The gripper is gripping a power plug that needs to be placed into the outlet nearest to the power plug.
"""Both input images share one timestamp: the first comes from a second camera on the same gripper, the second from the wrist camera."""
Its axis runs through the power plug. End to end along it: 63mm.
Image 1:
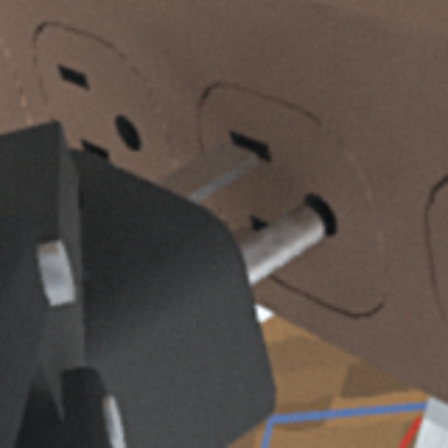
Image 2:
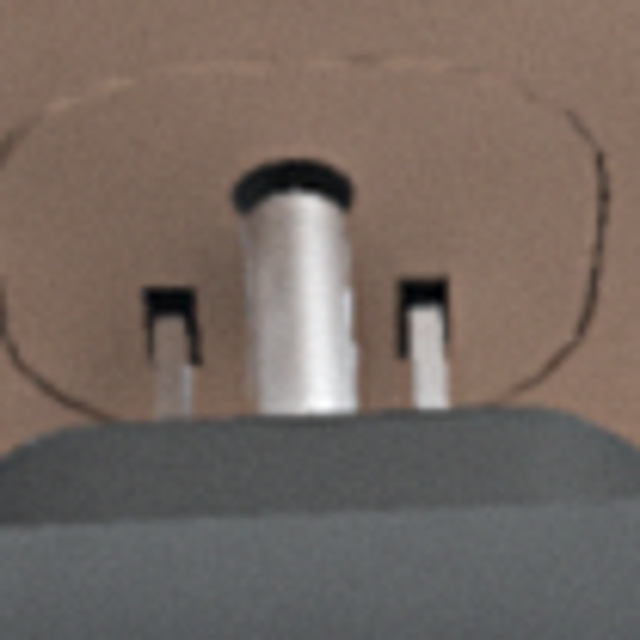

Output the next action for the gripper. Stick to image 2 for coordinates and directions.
It's lined up and straight, so guide it straight in.
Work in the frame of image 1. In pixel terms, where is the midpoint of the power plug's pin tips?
(280, 205)
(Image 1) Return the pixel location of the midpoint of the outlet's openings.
(287, 201)
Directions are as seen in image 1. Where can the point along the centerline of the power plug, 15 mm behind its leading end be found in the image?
(186, 266)
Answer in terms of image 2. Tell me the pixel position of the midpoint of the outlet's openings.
(295, 265)
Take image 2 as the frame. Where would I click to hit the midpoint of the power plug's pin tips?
(296, 286)
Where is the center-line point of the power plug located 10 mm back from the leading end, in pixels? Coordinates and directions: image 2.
(305, 459)
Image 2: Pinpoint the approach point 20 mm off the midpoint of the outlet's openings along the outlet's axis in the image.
(313, 621)
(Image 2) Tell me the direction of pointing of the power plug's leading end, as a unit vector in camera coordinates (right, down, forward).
[-0.05, -0.90, 0.43]
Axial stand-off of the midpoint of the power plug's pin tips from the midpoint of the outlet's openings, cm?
0.1 cm
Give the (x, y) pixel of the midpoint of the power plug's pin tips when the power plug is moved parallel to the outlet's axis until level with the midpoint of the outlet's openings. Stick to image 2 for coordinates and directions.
(295, 265)
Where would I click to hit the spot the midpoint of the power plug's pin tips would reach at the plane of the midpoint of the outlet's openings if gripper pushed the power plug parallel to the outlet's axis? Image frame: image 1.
(287, 201)
